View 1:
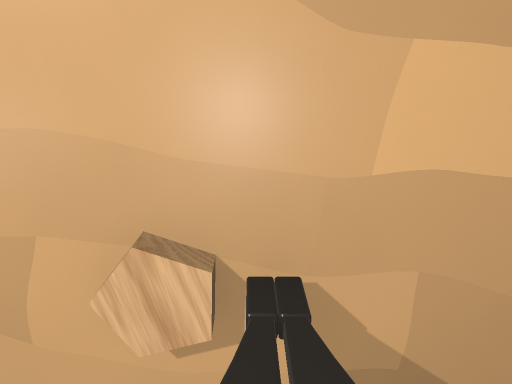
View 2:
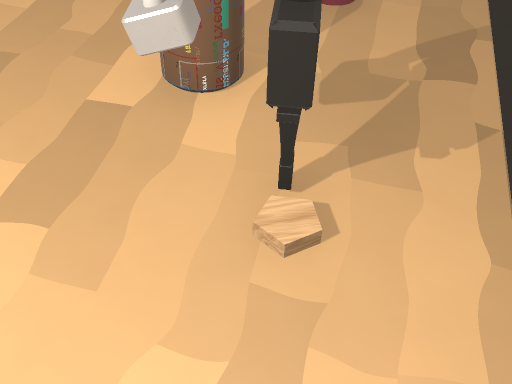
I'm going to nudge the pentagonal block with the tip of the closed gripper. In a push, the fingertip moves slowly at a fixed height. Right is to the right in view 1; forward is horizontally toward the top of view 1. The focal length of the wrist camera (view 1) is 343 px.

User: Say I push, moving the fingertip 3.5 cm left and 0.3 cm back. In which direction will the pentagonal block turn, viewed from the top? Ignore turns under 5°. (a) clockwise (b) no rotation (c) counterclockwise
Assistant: b

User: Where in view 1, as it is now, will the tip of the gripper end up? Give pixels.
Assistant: [177, 296]

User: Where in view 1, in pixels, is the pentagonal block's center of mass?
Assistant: [161, 295]

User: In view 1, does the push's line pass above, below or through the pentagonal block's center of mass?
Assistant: Through it
